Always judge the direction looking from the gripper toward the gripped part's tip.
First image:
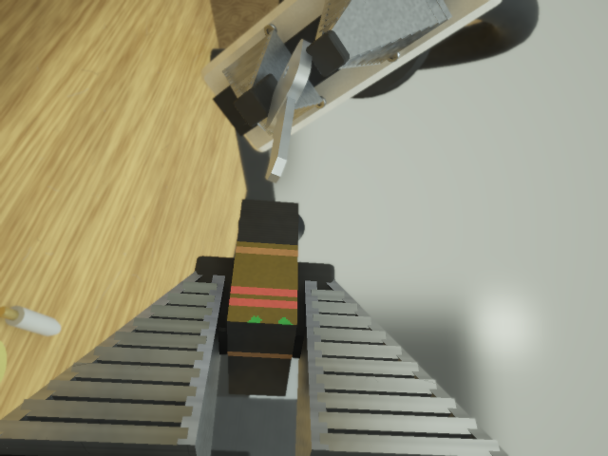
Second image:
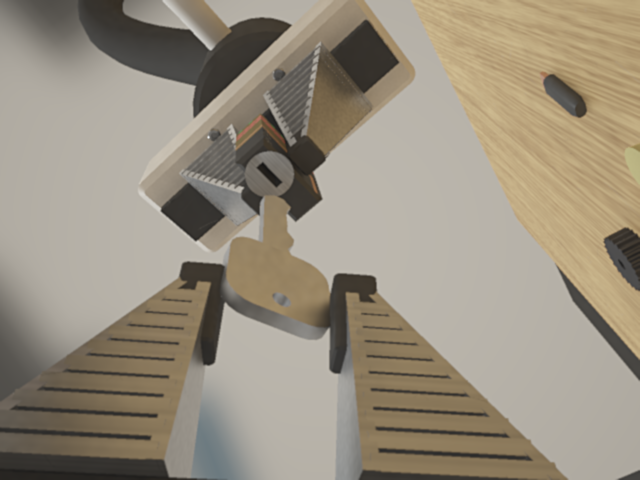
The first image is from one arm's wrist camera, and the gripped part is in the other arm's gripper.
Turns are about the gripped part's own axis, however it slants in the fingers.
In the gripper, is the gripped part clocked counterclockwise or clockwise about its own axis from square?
clockwise
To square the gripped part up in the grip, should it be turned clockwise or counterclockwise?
counterclockwise
